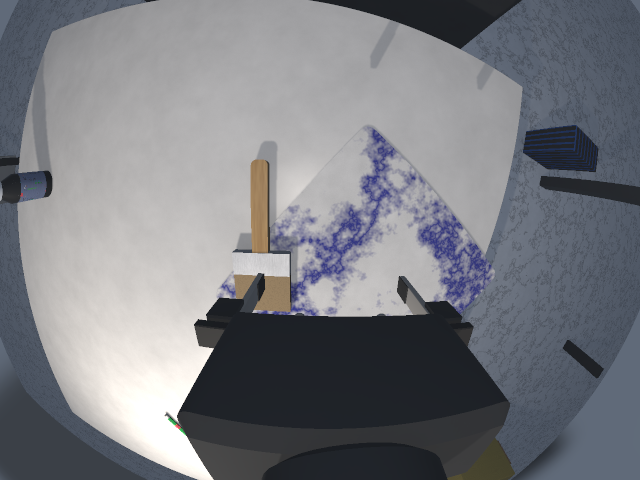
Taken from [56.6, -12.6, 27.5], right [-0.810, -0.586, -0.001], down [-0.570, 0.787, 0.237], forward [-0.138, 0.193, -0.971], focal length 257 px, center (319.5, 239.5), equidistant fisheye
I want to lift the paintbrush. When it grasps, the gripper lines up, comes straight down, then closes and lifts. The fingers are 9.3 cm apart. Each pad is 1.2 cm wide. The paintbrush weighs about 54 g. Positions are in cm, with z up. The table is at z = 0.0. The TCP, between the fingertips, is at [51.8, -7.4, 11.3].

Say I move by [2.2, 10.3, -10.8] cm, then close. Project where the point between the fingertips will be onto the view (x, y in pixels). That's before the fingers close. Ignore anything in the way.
[261, 300]

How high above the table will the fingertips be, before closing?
0.5 cm

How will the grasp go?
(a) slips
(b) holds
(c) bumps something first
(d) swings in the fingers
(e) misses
b

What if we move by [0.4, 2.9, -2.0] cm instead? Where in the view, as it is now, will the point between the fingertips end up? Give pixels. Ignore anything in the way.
[304, 297]

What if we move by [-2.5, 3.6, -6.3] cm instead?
[327, 298]
